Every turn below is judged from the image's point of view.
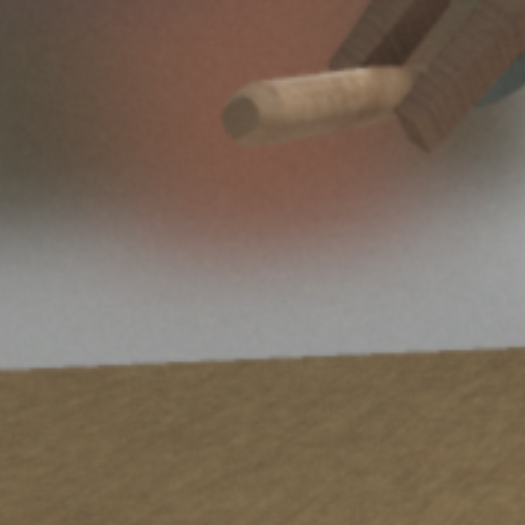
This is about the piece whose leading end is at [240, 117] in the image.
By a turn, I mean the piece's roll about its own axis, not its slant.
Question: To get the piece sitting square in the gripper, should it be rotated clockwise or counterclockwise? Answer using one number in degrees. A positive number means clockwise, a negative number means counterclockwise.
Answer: -29
